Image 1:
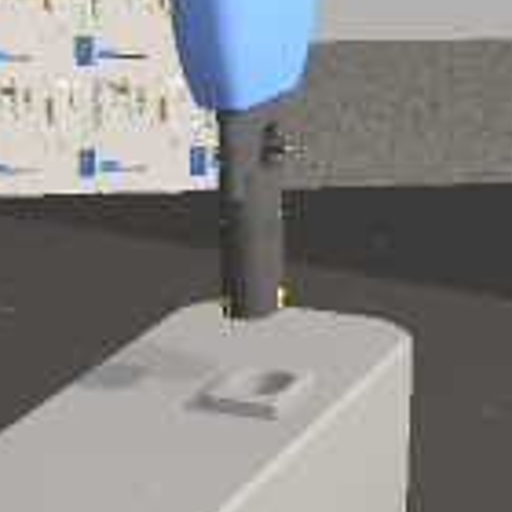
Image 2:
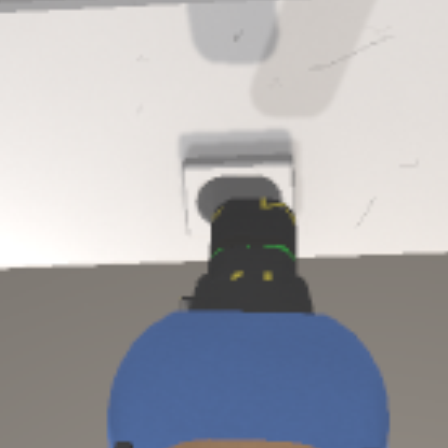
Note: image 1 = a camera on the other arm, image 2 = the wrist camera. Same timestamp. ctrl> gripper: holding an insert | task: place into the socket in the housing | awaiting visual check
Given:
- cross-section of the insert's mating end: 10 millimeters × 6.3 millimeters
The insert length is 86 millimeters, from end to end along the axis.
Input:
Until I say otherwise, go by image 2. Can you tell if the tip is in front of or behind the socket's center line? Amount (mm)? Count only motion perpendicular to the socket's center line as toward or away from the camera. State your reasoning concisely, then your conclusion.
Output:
Image 2: tip at (254, 221), socket at (239, 201)
Image 1: tip at (253, 310), socket at (260, 381)
Let g be the gap along the axis, d the offset away from image 2's camera, and s the offset to the right in image 2
s ≈ 1.9 mm
In image 2 it looks 2.3 mm out along the axis: 0.47 g + 0.88 d - 0.01 s = 2.3
In image 1 it looks 9.1 mm out along the axis: 0.95 g - 0.14 d + 0.29 s = 9.1
Solving: g = 8.7 mm, d = -2.0 mm
Final answer: 2.0 mm in front
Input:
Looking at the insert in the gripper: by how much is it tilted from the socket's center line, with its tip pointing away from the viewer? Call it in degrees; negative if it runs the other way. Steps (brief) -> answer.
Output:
If it were straight, the insert would be seen about 29° from end-on
It's seen about 27° from end-on
Its rear end leans 29 - 27 = 2° toward the viewer, so its tip points away from the viewer
Final answer: 2
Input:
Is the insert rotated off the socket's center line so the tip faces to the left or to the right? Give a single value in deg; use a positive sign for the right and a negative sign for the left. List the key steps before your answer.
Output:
Tip at (254, 221)
30 mm back along its center line: (250, 350)
If it were straight, that would be at (249, 360)
The difference has a component of 0.2 px to the left
At about 9.64 px/mm, that's 0.2 / 9.64 = 0.0 mm
Its rear end leans asin(0.0 / 30) = 0° that way
Final answer: 0
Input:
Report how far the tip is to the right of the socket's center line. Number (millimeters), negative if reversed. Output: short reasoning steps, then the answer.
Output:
Tip at (254, 221), socket at (239, 201)
Gap along the axis ≈ 8.8 mm
Pushed straight in, it lands at (255, 187)
Its miss has a component of 15.3 px to the right
Scale that way ≈ 8.06 px/mm
Offset = 15.3 / 8.06 = 1.9 mm
Final answer: 1.9
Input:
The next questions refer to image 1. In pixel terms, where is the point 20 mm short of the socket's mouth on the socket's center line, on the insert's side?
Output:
(262, 230)
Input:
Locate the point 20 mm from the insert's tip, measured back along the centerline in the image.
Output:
(249, 155)
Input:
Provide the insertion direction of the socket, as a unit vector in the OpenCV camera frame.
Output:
[-0.03, 0.91, 0.41]
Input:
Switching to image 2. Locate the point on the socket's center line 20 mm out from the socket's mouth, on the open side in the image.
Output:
(235, 283)
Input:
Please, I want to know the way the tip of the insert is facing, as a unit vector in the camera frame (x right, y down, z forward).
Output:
[0.04, -0.58, 0.82]
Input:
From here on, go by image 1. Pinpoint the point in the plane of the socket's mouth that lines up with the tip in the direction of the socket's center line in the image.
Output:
(252, 375)
